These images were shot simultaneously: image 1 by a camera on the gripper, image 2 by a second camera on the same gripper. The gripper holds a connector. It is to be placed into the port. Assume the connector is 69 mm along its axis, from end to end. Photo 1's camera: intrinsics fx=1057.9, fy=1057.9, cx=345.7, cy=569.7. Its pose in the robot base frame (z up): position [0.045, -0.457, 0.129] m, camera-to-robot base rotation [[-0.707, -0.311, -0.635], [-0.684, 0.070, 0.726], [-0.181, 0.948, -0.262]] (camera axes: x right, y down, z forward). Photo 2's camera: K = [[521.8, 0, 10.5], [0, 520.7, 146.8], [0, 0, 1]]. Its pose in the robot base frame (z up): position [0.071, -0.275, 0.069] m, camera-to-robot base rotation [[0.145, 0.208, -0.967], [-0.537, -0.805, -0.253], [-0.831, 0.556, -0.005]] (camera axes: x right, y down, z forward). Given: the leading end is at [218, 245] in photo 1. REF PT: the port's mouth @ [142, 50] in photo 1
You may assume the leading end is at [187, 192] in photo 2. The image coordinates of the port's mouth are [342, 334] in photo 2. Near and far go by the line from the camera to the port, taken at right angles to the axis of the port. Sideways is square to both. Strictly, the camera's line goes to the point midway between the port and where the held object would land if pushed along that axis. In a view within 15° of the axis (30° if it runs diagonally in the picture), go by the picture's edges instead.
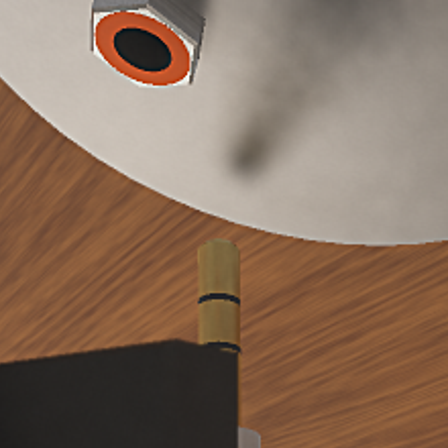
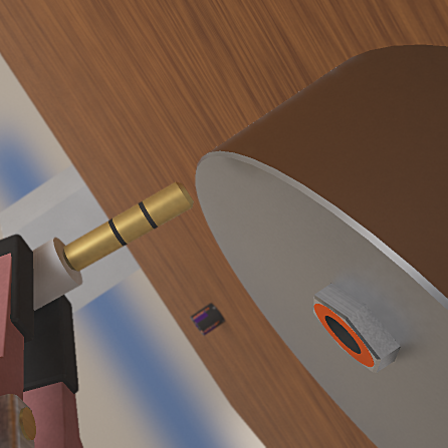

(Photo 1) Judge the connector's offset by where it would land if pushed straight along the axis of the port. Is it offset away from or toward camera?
Away
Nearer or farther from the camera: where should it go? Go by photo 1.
nearer
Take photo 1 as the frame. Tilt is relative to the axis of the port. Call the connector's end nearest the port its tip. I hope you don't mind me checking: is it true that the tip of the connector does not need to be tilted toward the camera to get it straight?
Yes
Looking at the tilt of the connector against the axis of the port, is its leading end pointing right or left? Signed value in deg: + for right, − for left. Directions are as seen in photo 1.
-13
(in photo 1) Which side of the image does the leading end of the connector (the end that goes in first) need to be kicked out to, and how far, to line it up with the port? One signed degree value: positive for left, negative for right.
-13°
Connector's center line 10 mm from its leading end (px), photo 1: [219, 307]
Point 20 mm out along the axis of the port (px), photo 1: [102, 191]
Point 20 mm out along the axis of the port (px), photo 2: [243, 400]
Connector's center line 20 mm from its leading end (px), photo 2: [106, 238]
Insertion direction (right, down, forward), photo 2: [0.83, -0.56, 0.01]
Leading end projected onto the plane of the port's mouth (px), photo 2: [199, 184]
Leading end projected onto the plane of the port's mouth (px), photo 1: [222, 228]
